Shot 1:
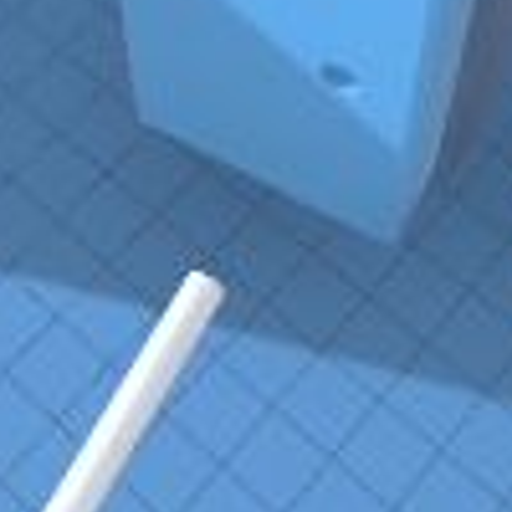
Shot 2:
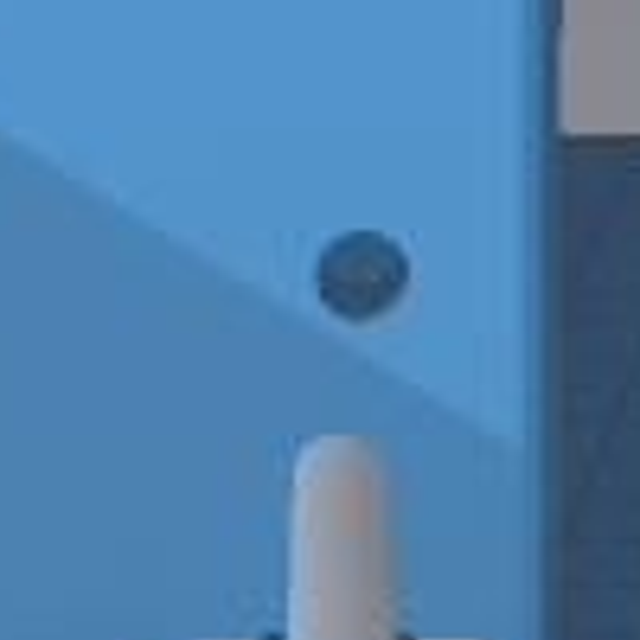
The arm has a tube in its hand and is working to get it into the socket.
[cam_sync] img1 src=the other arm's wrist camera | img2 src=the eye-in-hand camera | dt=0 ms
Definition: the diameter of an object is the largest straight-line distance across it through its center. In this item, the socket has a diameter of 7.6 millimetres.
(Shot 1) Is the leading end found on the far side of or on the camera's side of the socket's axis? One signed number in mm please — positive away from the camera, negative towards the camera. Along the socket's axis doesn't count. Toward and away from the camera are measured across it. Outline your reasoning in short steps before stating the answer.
Shot 1: leading end at (207, 283), socket at (339, 79)
Shot 2: leading end at (338, 477), socket at (362, 277)
Let g be the gap along the axis, d the offset away from shot 1's camera, and s the offset to the right in shot 1
s ≈ -1.4 mm
In shot 1 it looks 37.7 mm out along the axis: 0.88 g + 0.47 d = 37.7
In shot 2 it looks 13.7 mm out along the axis: 0.28 g + 0.94 d + 0.21 s = 13.7
Solving: g = 41.5 mm, d = 2.5 mm
=> 2.5
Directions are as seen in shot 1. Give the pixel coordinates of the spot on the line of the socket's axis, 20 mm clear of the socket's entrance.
(283, 174)
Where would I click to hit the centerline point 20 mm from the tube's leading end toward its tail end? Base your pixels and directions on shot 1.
(139, 395)
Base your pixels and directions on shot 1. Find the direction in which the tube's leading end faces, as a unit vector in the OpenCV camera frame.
[0.49, -0.72, 0.50]
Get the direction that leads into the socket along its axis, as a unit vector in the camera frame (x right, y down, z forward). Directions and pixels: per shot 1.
[0.49, -0.72, 0.50]
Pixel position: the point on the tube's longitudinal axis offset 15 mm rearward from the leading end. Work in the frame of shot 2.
(338, 554)
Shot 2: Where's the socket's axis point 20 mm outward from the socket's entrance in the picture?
(364, 351)
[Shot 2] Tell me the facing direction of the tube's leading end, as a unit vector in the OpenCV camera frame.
[0.00, -0.45, 0.89]
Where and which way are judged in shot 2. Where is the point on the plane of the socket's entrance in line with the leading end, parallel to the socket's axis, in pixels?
(338, 306)
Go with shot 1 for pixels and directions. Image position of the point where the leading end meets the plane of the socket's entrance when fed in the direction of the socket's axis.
(328, 81)
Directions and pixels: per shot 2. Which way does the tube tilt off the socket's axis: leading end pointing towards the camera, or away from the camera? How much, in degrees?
0 degrees
